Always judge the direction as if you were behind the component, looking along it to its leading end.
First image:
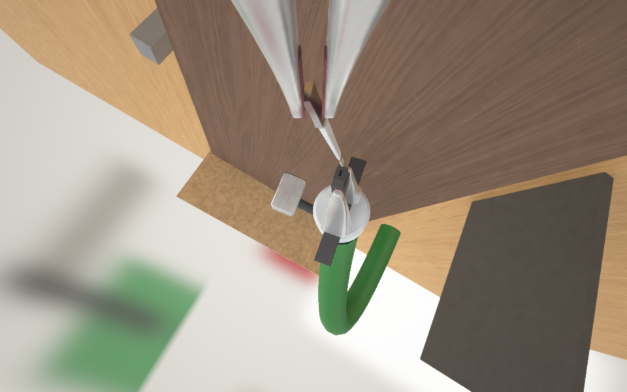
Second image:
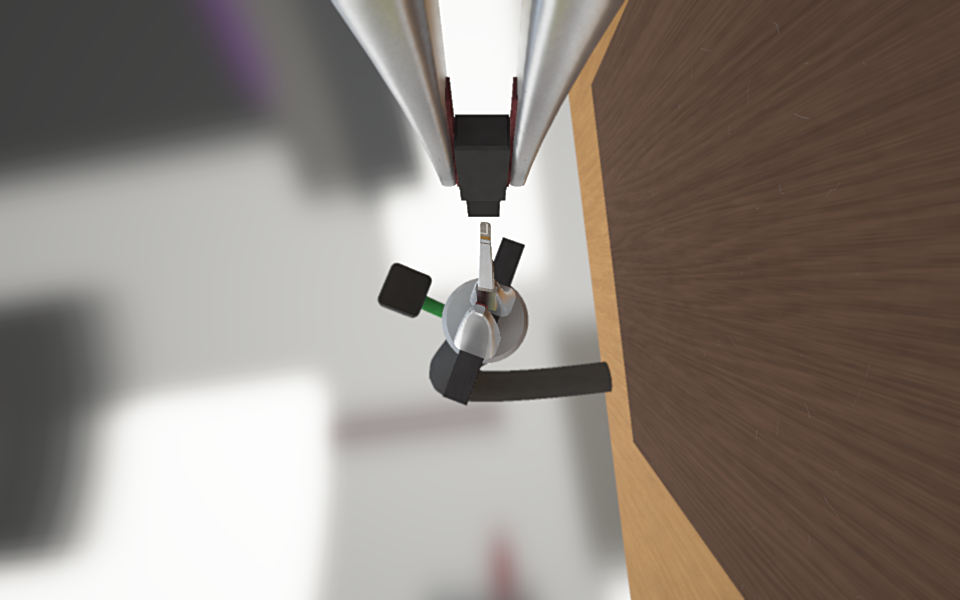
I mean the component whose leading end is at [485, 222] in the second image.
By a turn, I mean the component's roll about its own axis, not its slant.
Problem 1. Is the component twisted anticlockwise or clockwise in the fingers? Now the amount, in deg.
10 degrees clockwise
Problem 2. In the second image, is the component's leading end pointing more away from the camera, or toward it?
Toward
